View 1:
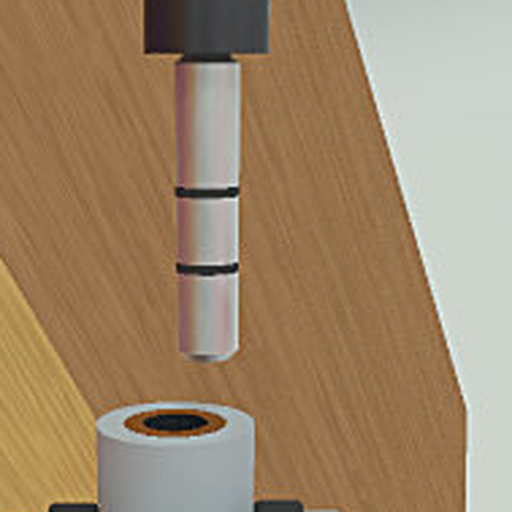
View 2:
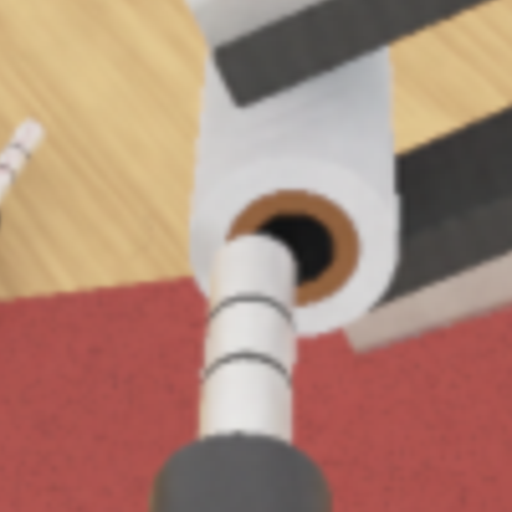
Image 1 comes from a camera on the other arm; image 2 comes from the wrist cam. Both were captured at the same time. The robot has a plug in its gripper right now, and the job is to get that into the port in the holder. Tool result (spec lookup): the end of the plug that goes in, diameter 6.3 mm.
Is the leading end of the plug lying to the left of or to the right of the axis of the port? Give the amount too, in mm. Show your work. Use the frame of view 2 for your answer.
Tip at (253, 265), port at (292, 249)
Gap along the axis ≈ 6.5 mm
Pushed straight in, it lands at (256, 221)
Its miss has a component of 37.6 px left
Scale that way ≈ 12.79 px/mm
Offset = 37.6 / 12.79 = 2.9 mm
Answer: left, 2.9 mm
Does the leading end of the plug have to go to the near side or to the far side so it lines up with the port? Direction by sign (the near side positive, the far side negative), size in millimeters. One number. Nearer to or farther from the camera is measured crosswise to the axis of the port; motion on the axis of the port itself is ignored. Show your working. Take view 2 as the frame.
View 2: tip at (253, 265), port at (292, 249)
View 1: tip at (207, 357), port at (175, 422)
Let g be the gap along the axis, d the offset away from view 2's camera, and s the offset to the right in view 2
s ≈ -2.9 mm
In view 2 it looks 1.3 mm out along the axis: 0.52 g + 0.86 d + 0.01 s = 1.3
In view 1 it looks 6.7 mm out along the axis: 0.96 g + 0.12 d - 0.25 s = 6.7
Solving: g = 6.5 mm, d = -2.4 mm
Answer: -2.4
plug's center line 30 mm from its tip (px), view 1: (206, 53)
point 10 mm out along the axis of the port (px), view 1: (174, 327)
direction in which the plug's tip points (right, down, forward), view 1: [0.00, 0.96, 0.28]
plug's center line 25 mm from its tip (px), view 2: (243, 461)
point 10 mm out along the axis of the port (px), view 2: (290, 318)
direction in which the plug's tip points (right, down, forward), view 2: [0.05, -0.62, 0.78]
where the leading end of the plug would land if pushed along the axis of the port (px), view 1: (207, 417)
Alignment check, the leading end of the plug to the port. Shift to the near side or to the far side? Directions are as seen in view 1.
near side
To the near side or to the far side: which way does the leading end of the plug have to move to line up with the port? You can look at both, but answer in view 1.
near side
